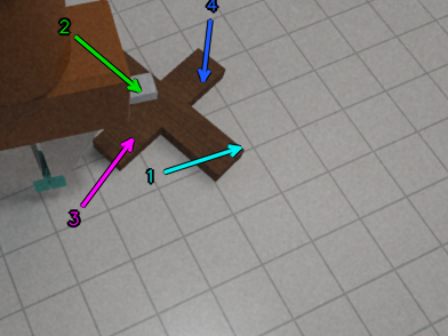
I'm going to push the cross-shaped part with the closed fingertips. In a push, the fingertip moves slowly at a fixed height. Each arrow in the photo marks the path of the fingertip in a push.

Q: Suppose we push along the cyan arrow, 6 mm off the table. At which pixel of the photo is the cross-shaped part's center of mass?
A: [160, 107]

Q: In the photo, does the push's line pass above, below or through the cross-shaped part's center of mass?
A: Below it

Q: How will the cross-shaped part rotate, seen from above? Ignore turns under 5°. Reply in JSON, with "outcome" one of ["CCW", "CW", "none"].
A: {"outcome": "CCW"}
